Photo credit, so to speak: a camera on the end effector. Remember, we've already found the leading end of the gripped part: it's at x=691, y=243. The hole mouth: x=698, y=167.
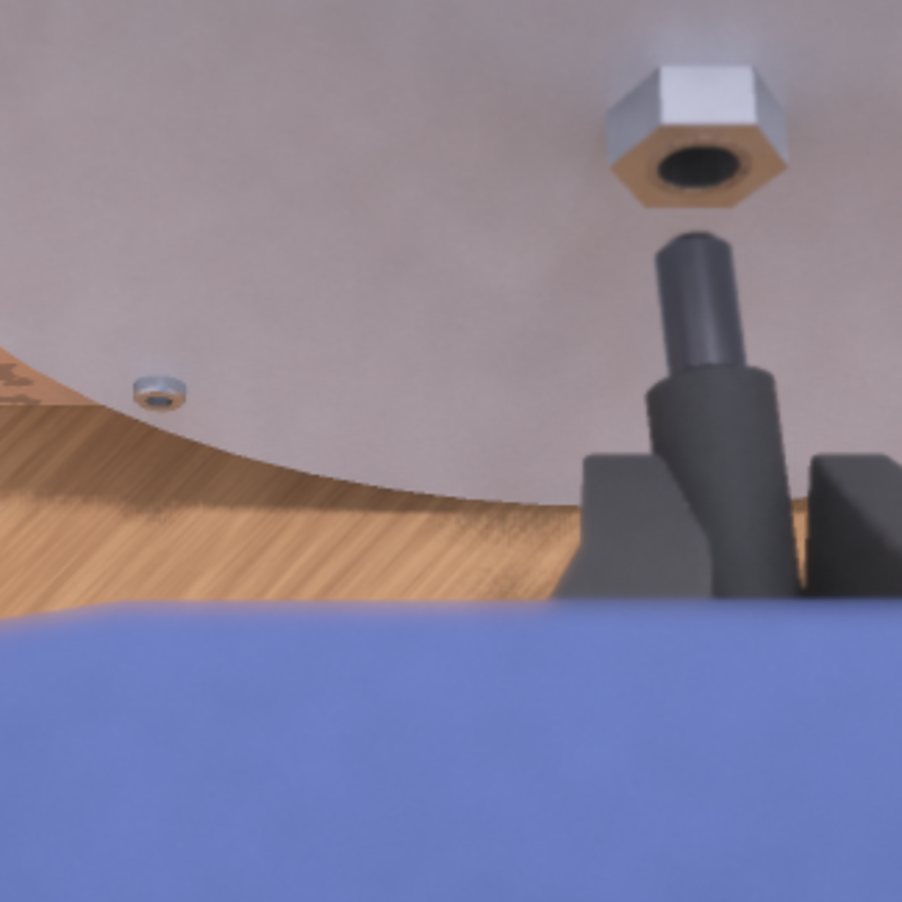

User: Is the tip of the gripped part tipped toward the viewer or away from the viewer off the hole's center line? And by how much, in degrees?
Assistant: toward, 5°
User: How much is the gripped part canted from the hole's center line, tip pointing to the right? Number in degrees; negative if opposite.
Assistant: -4
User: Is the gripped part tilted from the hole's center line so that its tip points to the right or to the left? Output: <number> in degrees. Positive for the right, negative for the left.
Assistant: -4
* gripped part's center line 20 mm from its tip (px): x=725, y=513
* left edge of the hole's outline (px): x=656, y=170
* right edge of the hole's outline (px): x=740, y=163
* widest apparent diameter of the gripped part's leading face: 55 px
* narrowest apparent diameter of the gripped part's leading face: 23 px
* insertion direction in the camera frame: [0.00, -0.95, 0.32]
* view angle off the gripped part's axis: 66°
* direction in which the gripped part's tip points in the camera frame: [-0.08, -0.96, 0.25]
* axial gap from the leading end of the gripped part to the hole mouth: 6.2 mm
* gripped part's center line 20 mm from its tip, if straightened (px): x=704, y=506
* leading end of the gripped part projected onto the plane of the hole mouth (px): x=688, y=167
